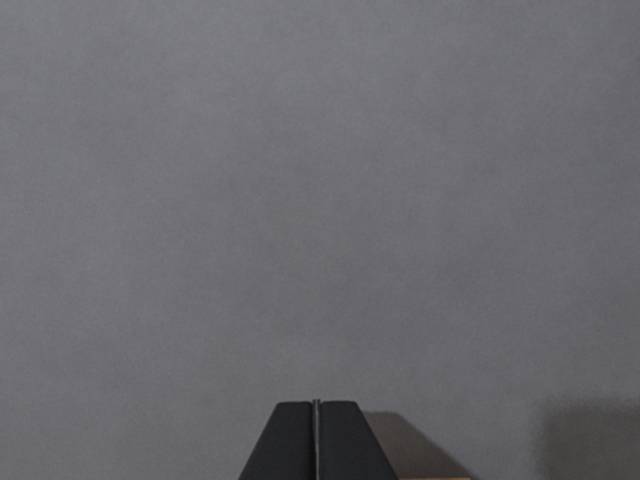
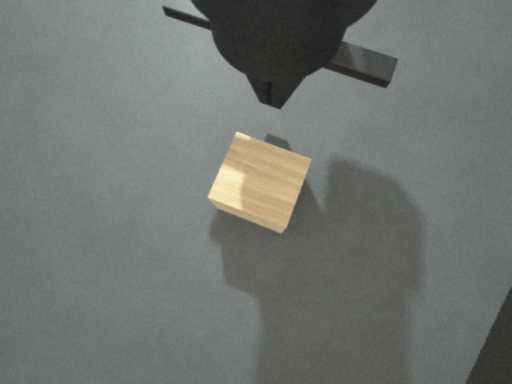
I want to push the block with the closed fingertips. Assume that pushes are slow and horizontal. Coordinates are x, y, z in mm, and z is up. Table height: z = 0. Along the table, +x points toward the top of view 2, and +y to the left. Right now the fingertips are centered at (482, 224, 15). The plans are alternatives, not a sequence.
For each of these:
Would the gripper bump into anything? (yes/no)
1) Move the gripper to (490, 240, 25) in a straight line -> no
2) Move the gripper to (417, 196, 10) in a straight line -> yes
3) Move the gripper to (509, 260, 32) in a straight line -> no
